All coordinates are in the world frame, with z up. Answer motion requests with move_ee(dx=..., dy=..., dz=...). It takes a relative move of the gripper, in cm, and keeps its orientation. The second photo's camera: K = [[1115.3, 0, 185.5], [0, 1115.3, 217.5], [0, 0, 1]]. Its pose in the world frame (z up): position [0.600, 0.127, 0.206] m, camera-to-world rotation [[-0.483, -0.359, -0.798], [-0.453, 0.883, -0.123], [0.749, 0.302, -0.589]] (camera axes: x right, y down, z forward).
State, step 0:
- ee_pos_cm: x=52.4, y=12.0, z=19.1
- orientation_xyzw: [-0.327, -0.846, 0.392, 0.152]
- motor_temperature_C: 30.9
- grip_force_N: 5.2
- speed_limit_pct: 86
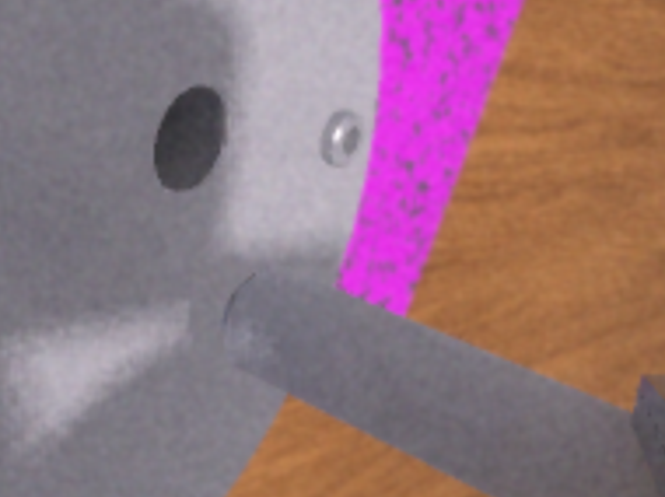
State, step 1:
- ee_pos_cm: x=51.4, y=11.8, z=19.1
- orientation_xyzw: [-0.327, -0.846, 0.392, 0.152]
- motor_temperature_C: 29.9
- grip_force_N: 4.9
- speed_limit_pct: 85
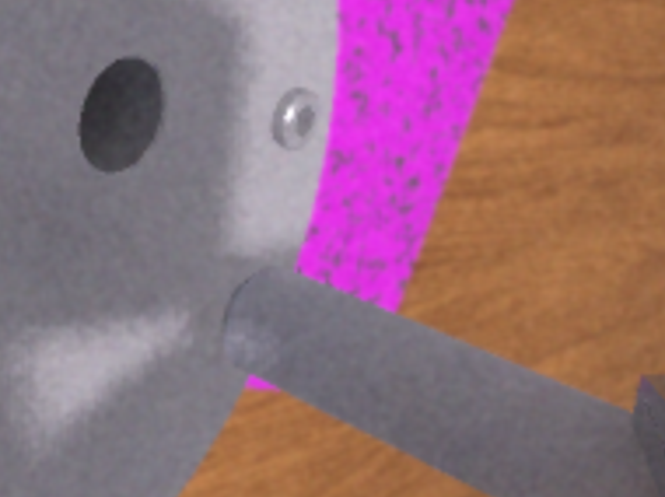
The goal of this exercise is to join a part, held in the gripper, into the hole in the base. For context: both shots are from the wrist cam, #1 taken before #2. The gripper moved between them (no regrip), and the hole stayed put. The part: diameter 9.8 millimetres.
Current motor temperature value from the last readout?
29.9 C
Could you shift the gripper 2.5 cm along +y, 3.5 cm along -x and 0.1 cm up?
move_ee(dx=-3.5, dy=2.5, dz=0.1)
